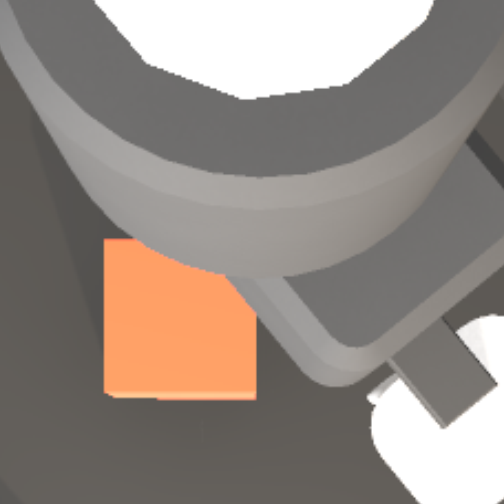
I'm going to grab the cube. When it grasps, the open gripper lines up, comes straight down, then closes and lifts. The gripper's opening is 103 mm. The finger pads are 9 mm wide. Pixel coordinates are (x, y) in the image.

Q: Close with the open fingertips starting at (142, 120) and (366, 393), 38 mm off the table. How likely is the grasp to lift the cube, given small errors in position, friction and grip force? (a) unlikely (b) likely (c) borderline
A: a
